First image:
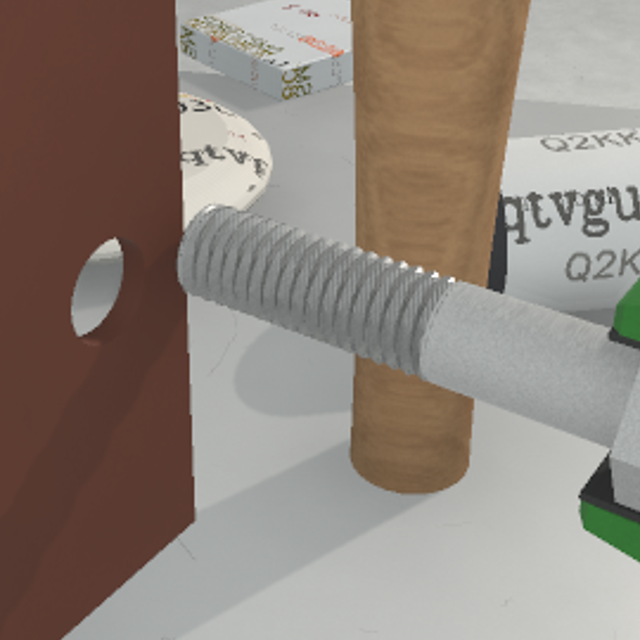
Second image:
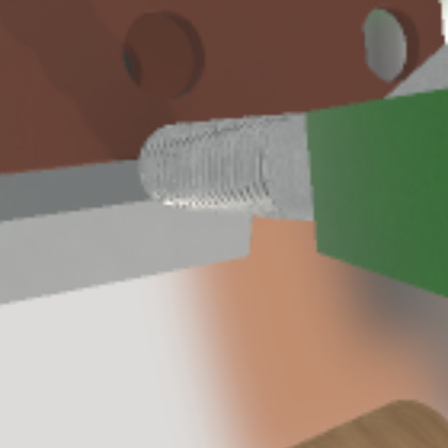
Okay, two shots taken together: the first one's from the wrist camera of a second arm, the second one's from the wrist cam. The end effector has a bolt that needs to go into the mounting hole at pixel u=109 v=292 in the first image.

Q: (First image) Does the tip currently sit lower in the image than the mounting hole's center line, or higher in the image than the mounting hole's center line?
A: Higher
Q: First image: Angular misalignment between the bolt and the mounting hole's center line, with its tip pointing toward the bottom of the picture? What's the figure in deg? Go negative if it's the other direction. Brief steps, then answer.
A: Tip at (203, 248)
50 mm back along its center line: (486, 345)
If it were straight, that would be at (483, 343)
The difference has a component of 0.9 px toward the bottom of the picture
At about 6.99 px/mm, that's 0.9 / 6.99 = 0.1 mm
Its back end leans asin(0.1 / 50) = 0° that way
Answer: 0
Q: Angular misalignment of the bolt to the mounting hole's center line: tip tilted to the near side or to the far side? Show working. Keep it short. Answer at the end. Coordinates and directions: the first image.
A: Tip at (203, 248)
50 mm back along its center line: (486, 345)
If it were straight, that would be at (483, 343)
The difference has a component of 4.1 px to the far side
At about 2.44 px/mm, that's 4.1 / 2.44 = 1.7 mm
Its back end leans asin(1.7 / 50) = 2° that way, so its tip points to the near side
Answer: Near side
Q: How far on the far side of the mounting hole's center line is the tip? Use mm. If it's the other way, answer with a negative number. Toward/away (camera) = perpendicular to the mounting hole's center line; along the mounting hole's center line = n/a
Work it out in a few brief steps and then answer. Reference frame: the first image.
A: The first image: tip at (203, 248), mounting hole at (109, 292)
The second image: tip at (175, 166), mounting hole at (165, 54)
Let g be the gap along the axis, d the offset away from the first image's camera, and s the offset downward in the first image
s ≈ -11.5 mm
In the first image it looks 11.7 mm out along the axis: 0.81 g + 0.58 d + 0.02 s = 11.7
In the second image it looks -4.2 mm out along the axis: 0.47 g - 0.66 d - 0.58 s = -4.2
Solving: g = 1.9 mm, d = 17.9 mm
Answer: 17.9
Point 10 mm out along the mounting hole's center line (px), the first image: (160, 311)
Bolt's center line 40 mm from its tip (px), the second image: (294, 166)
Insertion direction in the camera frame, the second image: [-0.54, 0.03, 0.84]
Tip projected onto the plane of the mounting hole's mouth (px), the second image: (170, 166)
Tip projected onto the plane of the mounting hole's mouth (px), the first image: (194, 245)
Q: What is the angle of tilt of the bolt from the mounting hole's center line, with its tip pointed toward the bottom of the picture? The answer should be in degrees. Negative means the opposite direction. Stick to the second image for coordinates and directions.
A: -1
